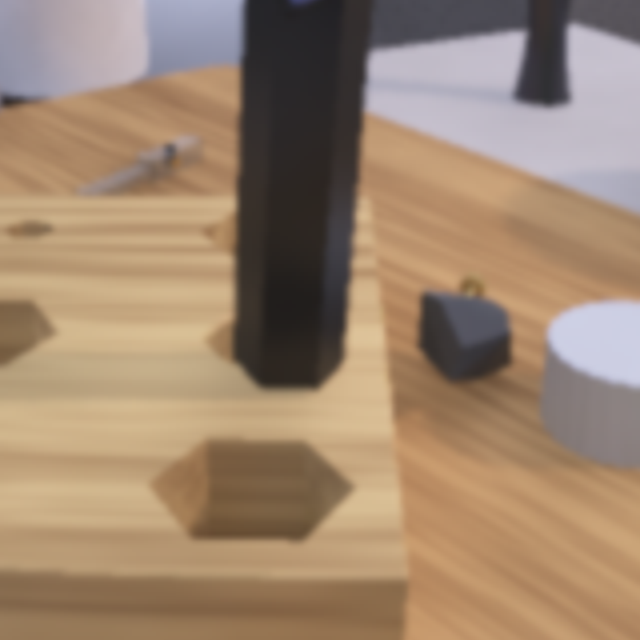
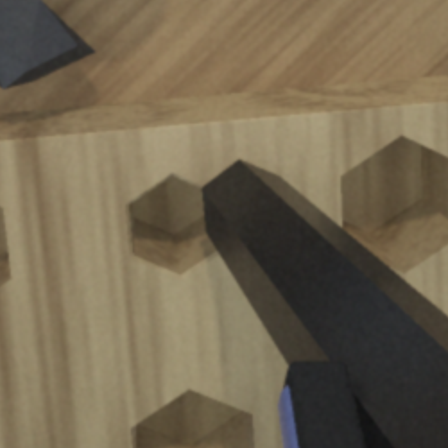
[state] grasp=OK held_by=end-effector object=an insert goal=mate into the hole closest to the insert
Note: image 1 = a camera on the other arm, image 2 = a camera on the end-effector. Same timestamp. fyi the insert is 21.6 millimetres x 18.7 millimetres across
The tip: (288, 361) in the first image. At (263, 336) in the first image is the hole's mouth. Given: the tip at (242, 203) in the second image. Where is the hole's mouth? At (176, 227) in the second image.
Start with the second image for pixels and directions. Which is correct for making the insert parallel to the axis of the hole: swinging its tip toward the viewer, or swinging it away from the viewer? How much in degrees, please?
Toward, 1°
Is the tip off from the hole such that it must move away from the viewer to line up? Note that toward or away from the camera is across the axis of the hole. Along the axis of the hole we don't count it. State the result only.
Yes
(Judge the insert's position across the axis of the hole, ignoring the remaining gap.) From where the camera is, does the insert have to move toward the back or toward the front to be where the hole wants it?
back
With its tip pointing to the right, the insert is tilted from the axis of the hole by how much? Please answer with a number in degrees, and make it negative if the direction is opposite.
-7
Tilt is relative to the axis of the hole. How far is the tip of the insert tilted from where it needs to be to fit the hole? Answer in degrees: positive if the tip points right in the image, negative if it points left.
-7°
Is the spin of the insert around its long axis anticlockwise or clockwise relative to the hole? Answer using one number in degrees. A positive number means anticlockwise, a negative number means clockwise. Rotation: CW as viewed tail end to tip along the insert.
1
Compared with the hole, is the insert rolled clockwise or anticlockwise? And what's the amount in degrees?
Anticlockwise, 1°
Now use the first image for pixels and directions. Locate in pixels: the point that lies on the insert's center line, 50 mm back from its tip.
(301, 123)
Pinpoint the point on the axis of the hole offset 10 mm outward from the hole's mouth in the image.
(263, 292)
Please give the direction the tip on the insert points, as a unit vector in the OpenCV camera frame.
[-0.07, 0.86, 0.50]
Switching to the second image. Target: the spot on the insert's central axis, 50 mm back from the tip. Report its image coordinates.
(330, 304)
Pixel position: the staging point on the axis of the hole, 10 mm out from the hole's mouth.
(179, 245)
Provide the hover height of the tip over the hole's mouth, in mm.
2.8 mm
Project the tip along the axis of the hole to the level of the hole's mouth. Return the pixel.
(240, 199)
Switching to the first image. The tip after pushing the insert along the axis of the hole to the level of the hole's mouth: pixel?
(288, 374)
